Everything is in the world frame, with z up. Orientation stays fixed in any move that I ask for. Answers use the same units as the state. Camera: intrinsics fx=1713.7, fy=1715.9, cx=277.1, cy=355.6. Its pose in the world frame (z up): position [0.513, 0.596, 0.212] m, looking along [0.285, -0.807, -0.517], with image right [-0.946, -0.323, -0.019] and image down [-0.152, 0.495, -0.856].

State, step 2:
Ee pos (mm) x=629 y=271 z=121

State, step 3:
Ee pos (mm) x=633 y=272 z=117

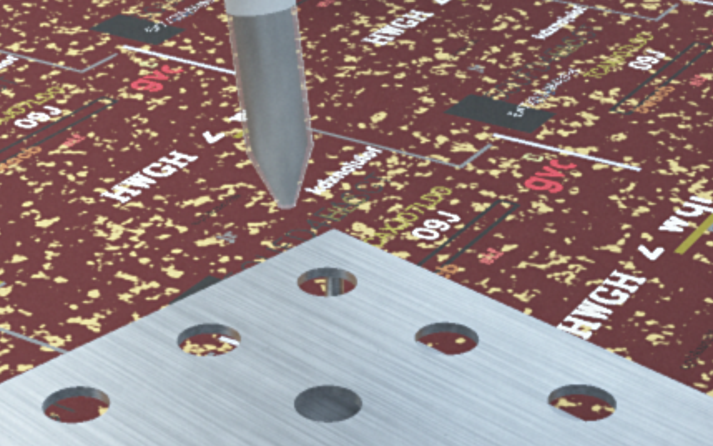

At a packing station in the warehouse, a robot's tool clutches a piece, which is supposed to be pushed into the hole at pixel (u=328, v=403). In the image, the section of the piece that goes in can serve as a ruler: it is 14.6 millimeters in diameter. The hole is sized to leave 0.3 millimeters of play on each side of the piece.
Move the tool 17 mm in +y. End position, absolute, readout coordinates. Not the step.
x=633 y=289 z=117
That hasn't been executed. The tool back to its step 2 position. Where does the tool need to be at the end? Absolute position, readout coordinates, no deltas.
x=629 y=271 z=121
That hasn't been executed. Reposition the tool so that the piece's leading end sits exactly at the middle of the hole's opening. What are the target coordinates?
x=620 y=284 z=76
